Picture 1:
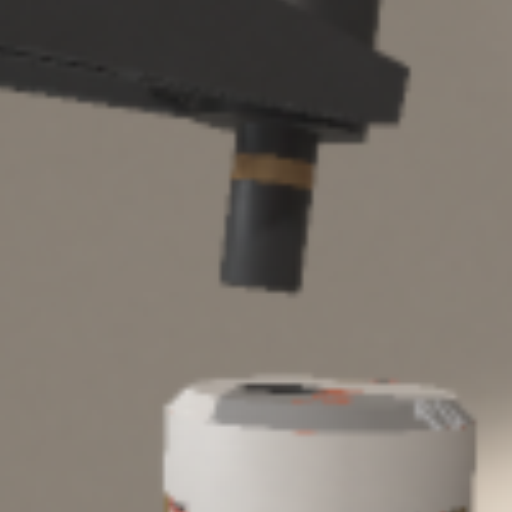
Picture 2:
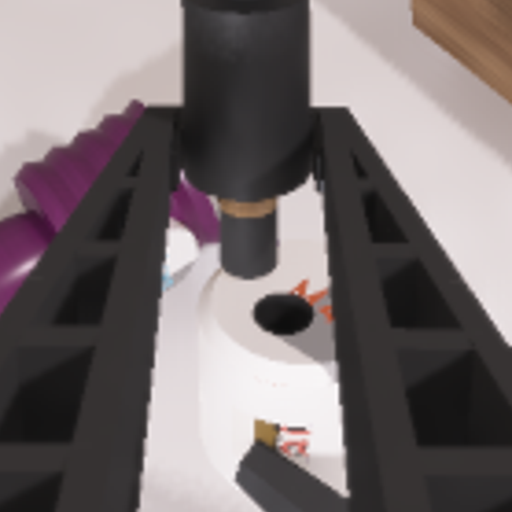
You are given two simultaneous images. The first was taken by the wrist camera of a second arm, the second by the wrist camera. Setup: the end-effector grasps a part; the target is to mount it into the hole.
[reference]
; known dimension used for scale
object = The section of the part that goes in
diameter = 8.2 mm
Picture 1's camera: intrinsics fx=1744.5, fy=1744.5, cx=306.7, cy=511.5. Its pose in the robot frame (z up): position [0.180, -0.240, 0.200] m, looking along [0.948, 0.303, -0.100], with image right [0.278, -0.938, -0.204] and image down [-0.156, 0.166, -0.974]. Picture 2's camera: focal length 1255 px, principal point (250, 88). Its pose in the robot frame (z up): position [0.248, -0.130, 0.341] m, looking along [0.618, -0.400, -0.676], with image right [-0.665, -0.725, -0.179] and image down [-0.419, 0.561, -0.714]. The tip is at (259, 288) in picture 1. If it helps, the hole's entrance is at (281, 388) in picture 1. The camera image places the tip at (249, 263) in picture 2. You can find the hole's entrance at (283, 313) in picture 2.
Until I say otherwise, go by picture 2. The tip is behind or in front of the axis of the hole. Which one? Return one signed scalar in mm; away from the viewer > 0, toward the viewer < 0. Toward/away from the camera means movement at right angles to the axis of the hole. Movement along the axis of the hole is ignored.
0.0
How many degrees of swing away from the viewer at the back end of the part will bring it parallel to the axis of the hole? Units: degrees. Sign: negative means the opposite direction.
-7
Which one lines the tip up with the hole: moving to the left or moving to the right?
right
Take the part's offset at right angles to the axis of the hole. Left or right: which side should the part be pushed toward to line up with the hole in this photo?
right
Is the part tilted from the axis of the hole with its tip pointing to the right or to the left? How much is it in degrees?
right, 1°
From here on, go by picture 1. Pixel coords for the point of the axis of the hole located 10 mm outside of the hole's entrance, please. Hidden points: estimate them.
(284, 286)
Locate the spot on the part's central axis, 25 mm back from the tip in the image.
(290, 34)
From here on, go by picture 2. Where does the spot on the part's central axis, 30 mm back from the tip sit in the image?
(246, 71)
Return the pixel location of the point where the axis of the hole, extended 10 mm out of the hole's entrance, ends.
(284, 261)
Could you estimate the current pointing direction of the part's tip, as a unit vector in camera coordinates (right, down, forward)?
[0.01, 0.89, 0.45]
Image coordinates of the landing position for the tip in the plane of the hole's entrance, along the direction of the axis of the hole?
(248, 312)
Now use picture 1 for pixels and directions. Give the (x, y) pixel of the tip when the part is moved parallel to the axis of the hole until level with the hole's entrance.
(256, 383)
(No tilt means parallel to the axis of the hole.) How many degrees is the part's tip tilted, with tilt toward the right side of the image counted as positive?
-5°
